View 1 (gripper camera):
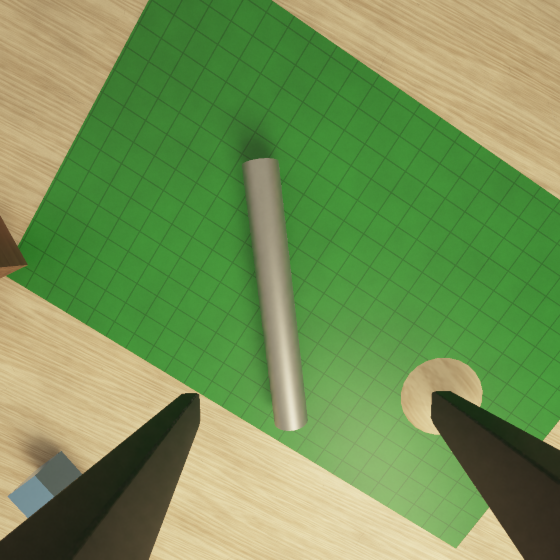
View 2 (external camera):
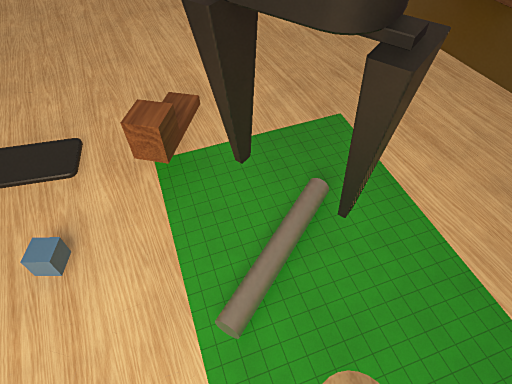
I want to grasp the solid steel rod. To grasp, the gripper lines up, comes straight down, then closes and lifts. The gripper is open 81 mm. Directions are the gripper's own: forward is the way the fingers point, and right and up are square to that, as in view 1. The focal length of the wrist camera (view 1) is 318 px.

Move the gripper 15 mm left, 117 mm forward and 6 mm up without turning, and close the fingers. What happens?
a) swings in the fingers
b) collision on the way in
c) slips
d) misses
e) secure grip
c

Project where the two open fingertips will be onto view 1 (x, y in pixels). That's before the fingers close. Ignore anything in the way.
(221, 314) and (334, 313)

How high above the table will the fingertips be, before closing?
21 mm

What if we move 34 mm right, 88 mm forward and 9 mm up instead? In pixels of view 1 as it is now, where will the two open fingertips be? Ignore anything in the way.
(290, 320) and (421, 318)

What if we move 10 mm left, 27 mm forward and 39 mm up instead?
(187, 288) and (380, 285)
